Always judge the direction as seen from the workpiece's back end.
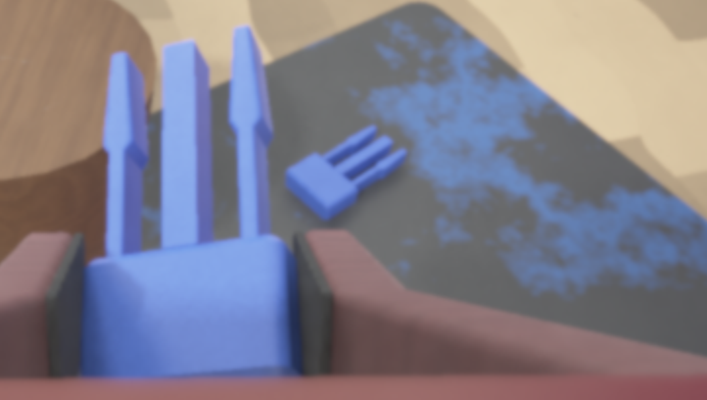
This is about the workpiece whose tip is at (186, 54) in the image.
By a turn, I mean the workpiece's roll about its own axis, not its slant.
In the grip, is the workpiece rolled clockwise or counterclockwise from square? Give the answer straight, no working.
Counterclockwise
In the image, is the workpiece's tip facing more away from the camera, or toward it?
Away
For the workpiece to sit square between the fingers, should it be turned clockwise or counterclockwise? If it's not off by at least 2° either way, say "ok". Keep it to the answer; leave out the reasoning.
Clockwise
